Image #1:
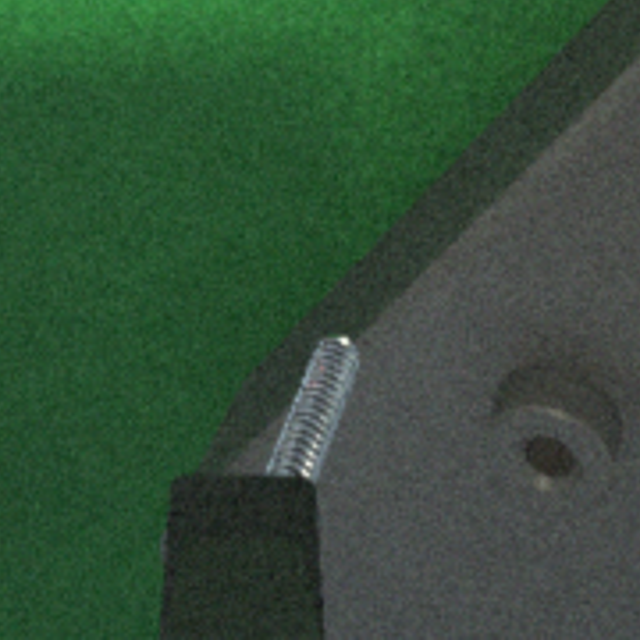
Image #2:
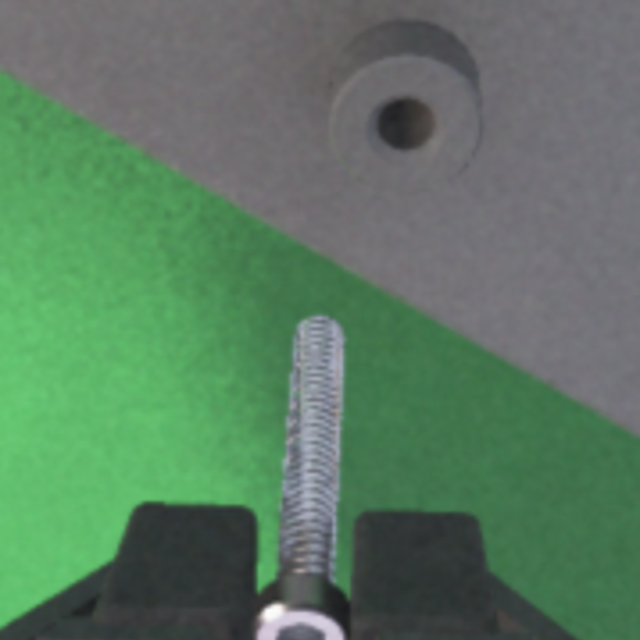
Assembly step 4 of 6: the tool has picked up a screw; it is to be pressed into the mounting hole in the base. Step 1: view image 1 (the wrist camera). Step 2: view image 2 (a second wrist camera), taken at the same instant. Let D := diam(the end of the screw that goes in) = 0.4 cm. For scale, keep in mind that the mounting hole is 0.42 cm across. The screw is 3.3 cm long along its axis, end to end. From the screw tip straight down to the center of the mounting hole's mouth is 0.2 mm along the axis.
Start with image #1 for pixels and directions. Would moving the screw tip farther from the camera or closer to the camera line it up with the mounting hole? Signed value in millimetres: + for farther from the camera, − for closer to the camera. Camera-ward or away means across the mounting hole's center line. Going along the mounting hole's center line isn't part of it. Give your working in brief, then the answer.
Image #1: tip at (339, 353), mounting hole at (547, 464)
Image #2: tip at (319, 334), mounting hole at (406, 130)
Let g be the gap along the axis, d the offset away from image #1's camera, and s the offset to the right in image #1
s ≈ -19.4 mm
In image #1 it looks -2.9 mm out along the axis: 0.69 g + 0.72 d + 0.08 s = -2.9
In image #2 it looks -7.8 mm across the axis (right is positive): 0.95 d + 0.3 s = -7.8
Solving: g = 0.2 mm, d = -2.1 mm
Answer: +2.1
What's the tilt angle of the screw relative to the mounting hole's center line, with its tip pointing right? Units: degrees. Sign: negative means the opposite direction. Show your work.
Tip at (339, 353)
10 mm back along its center line: (308, 433)
If it were straight, that would be at (303, 433)
The difference has a component of 4.3 px right
At about 12.45 px/mm, that's 4.3 / 12.45 = 0.3 mm
Its rear end leans asin(0.3 / 10) = 2° that way, so its tip points left
Answer: -2
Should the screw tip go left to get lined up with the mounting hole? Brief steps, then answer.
Tip at (339, 353), mounting hole at (547, 464)
Gap along the axis ≈ 0.2 mm
Pushed straight in, it lands at (340, 351)
Its miss has a component of 233.1 px left
Scale that way ≈ 11.99 px/mm
Offset = 233.1 / 11.99 = 19.4 mm
Answer: No
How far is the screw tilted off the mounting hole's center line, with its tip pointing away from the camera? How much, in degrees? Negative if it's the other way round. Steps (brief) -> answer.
If it were straight, the screw would be seen about 43° from end-on
It's seen about 42° from end-on
Its rear end leans 43 - 42 = 1° closer to the camera, so its tip points farther from the camera
Answer: +1
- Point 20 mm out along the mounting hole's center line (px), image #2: (415, 299)
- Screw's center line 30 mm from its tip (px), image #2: (302, 609)
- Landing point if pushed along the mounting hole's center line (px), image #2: (319, 332)
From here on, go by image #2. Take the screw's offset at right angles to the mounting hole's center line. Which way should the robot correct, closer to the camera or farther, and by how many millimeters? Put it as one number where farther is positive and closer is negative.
-18.4 mm
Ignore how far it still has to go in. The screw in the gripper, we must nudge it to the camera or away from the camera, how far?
To the camera, 18.4 mm.
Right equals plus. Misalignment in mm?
-6.6 mm
